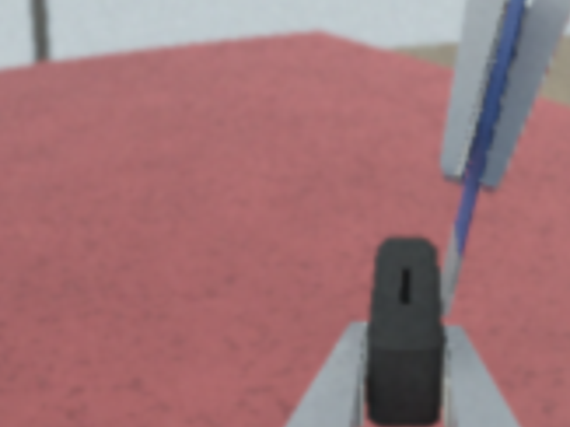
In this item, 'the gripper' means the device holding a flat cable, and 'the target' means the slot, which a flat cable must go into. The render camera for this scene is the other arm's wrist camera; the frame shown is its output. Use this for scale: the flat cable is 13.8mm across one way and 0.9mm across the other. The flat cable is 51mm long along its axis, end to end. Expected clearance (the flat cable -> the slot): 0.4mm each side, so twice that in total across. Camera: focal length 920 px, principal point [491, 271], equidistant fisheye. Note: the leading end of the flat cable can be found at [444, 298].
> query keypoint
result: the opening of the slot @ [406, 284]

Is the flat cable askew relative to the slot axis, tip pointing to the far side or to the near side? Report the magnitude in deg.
1° to the near side
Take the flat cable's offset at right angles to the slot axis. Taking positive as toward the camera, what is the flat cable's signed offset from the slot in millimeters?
+11.9 mm
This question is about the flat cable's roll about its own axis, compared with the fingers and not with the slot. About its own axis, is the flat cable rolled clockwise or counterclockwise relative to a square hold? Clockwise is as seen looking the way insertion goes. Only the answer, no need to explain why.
counterclockwise
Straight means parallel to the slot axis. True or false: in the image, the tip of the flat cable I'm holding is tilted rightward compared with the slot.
False
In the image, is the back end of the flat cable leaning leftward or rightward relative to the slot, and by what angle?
Rightward, 10°
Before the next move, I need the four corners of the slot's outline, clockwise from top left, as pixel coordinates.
[402, 267], [411, 267], [411, 303], [400, 302]
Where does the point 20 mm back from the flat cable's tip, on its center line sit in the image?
[473, 177]
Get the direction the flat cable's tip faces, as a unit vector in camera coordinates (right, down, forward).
[-0.24, 0.90, 0.36]
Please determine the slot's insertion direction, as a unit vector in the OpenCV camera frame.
[-0.06, 0.92, 0.39]
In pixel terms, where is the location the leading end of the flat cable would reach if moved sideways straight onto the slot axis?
[406, 266]
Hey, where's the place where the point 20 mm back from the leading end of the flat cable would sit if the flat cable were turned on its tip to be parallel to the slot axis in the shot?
[449, 174]
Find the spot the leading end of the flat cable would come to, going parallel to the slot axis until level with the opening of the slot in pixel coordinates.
[443, 316]
